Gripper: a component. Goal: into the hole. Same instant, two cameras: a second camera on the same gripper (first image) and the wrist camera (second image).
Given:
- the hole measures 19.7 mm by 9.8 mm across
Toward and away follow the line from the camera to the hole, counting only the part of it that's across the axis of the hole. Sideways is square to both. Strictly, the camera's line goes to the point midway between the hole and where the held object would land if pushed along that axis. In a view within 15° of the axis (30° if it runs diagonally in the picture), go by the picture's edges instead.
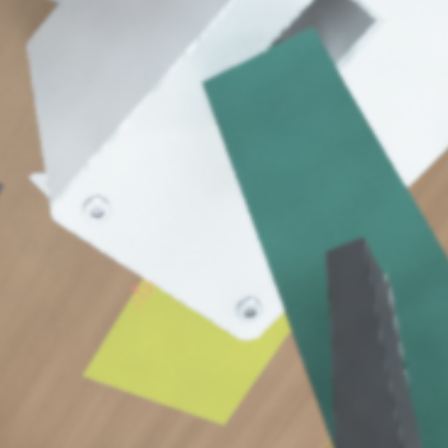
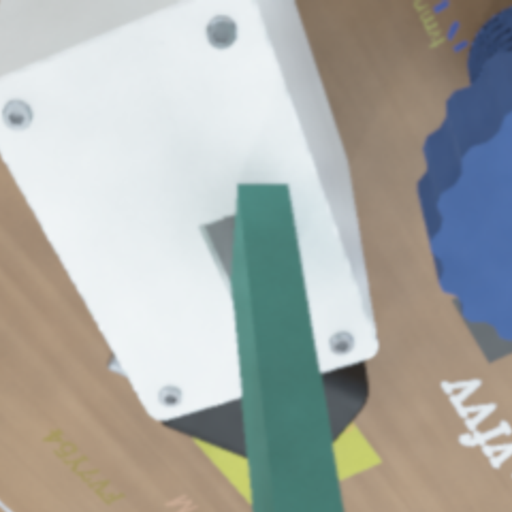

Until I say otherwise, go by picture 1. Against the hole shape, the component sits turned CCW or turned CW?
CW

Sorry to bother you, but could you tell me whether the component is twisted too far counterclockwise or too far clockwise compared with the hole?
Clockwise

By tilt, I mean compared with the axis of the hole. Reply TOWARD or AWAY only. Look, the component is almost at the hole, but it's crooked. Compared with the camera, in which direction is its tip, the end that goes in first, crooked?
AWAY

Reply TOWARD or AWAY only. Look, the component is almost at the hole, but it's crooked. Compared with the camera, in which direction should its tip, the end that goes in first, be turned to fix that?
TOWARD

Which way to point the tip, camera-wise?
Toward the camera.

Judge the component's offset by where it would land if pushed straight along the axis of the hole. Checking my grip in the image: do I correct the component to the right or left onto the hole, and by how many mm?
Right, 6.6 mm

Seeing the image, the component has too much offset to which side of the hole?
The left

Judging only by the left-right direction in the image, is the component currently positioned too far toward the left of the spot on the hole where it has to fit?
Yes

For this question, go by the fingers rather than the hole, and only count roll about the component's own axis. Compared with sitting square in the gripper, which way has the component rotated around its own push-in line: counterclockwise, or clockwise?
It has rotated clockwise, by 2 degrees.

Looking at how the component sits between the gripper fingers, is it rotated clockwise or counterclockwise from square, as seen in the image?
Clockwise

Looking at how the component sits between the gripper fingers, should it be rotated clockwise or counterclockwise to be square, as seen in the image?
Counterclockwise
